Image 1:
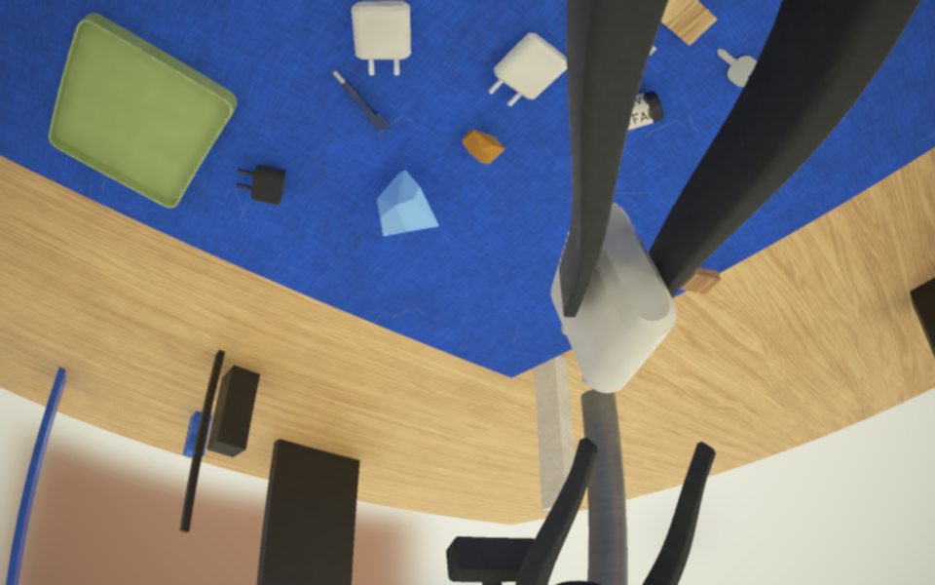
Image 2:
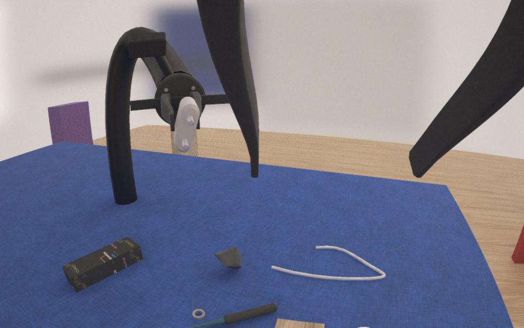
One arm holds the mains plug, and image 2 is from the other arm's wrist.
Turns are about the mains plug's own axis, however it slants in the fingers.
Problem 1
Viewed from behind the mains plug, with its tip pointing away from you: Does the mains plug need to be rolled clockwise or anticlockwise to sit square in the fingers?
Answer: clockwise

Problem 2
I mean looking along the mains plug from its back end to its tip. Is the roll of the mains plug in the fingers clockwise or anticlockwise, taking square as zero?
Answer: anticlockwise

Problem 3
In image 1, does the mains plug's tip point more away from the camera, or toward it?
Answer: away

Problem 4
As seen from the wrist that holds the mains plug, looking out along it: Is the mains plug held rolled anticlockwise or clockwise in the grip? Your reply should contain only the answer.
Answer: anticlockwise
